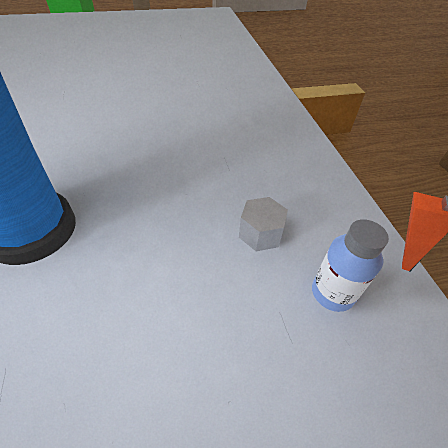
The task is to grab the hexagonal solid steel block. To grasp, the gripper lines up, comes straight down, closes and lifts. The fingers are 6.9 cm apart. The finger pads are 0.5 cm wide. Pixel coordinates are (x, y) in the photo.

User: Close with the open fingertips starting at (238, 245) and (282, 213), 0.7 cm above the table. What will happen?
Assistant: It's held firmly, and lifts cleanly.
